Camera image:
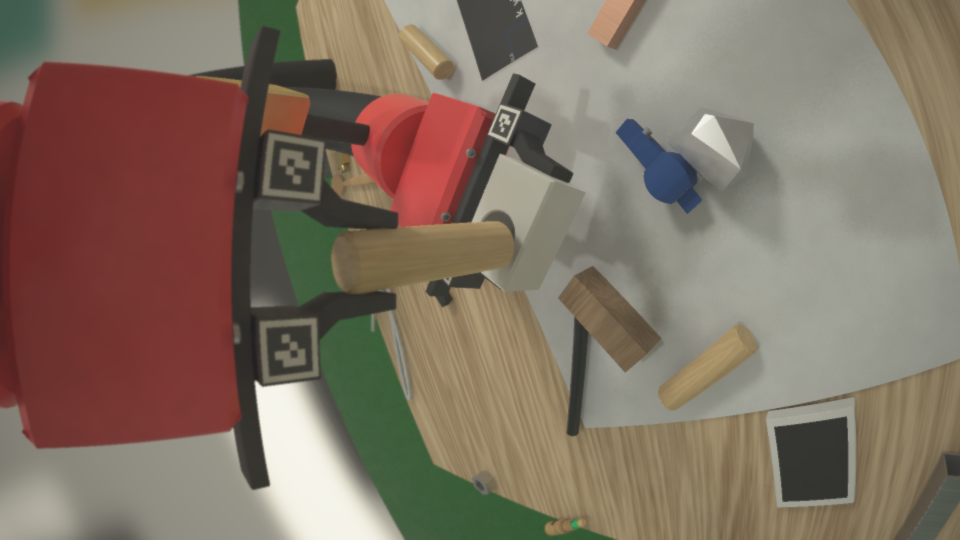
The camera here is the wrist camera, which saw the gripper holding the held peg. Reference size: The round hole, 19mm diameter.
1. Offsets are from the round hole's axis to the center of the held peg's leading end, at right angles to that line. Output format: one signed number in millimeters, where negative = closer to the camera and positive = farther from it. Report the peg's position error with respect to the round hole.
-4.1
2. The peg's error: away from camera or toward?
Toward the camera.
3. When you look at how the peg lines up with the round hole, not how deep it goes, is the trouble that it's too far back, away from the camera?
No
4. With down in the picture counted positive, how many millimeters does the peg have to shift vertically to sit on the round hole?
-3.8 mm
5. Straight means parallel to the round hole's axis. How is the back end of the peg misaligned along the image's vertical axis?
Tilted down
